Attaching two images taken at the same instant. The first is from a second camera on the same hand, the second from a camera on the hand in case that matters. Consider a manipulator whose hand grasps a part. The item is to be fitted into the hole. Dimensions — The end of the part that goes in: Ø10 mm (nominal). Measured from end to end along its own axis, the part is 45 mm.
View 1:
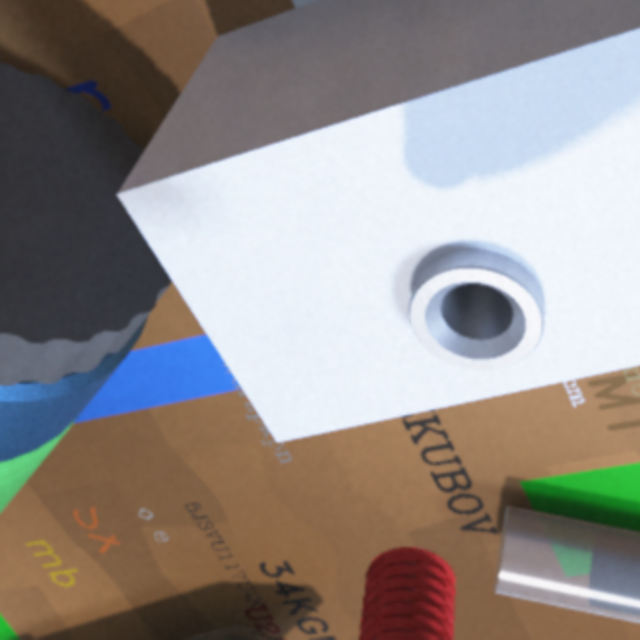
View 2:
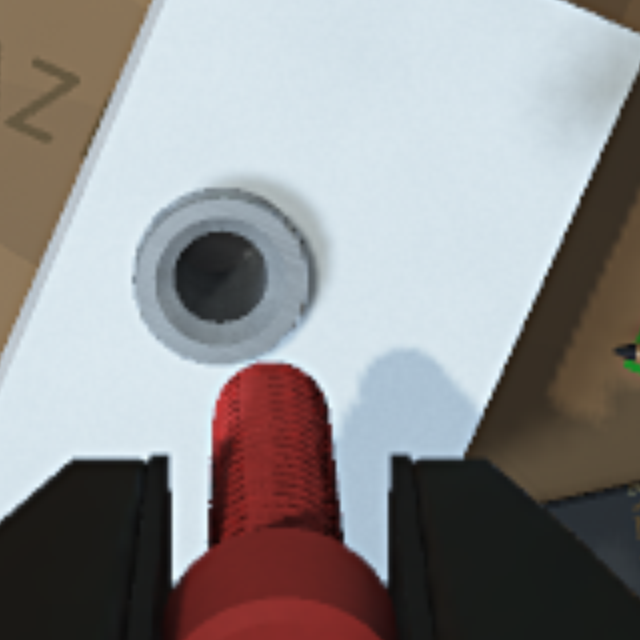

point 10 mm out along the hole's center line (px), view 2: (223, 306)
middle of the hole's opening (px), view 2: (221, 281)
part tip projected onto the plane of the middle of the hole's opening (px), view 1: (458, 308)
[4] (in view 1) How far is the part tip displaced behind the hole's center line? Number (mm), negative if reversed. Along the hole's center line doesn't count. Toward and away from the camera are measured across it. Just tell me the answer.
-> -2
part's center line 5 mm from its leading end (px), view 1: (408, 616)
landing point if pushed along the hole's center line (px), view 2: (250, 280)
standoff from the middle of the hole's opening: 44 mm
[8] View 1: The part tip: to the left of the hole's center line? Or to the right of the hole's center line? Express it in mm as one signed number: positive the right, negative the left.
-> -3
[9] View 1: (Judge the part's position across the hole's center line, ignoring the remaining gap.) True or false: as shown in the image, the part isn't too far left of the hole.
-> False
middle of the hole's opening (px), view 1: (475, 321)
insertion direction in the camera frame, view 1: [0.17, -0.49, 0.85]
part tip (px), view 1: (411, 576)
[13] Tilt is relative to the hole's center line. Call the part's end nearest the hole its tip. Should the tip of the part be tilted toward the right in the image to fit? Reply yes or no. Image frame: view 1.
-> yes
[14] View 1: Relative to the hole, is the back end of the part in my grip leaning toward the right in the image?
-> Yes
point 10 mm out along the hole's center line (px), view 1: (467, 371)
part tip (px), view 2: (271, 412)
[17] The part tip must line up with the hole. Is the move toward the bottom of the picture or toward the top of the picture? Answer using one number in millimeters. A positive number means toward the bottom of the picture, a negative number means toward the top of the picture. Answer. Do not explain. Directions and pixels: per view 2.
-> 0
